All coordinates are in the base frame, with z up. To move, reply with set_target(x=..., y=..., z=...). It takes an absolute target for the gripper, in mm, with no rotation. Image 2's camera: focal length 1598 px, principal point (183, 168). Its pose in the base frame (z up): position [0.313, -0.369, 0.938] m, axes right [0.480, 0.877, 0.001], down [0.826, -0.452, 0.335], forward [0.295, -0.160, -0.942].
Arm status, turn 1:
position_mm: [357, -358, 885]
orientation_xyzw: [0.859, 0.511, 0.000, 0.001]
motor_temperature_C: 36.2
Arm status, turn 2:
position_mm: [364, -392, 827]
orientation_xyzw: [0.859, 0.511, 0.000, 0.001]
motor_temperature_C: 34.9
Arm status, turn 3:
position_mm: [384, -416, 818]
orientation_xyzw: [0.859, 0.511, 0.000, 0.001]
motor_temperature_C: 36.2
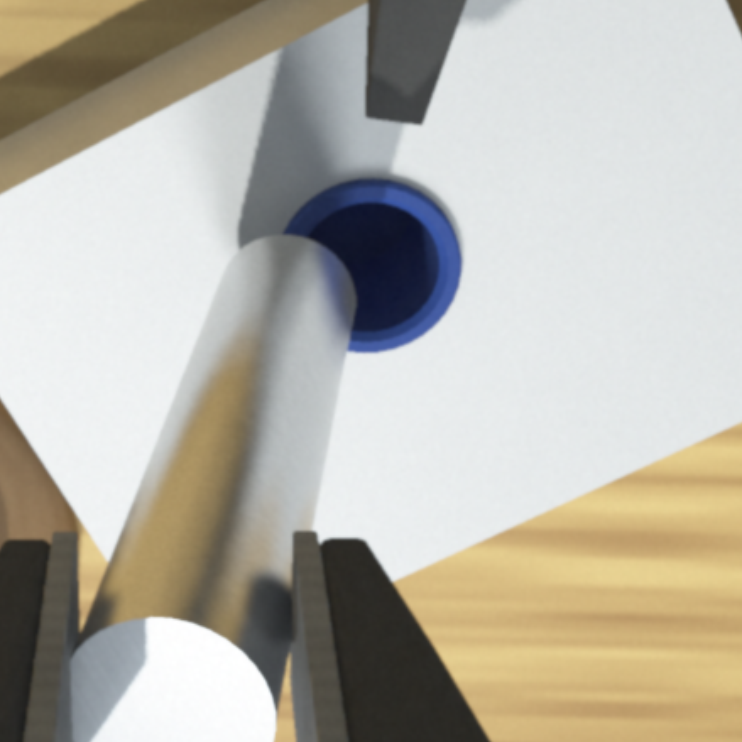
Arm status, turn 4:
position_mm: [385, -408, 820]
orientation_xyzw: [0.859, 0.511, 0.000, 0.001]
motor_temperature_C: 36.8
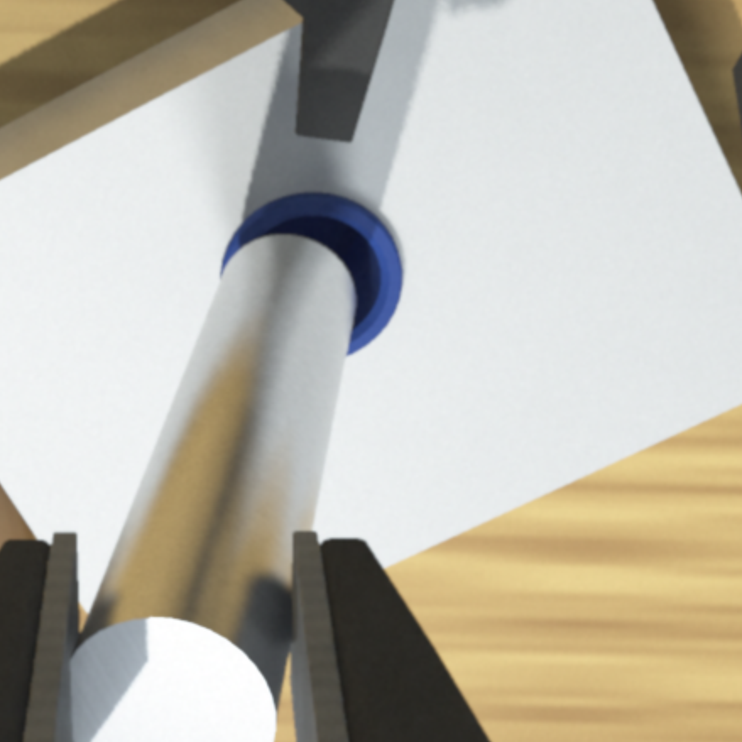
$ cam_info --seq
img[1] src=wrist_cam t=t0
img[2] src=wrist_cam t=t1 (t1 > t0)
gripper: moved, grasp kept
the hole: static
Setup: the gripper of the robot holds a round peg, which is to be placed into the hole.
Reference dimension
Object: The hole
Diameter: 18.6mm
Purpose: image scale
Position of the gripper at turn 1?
[357, -358, 885]
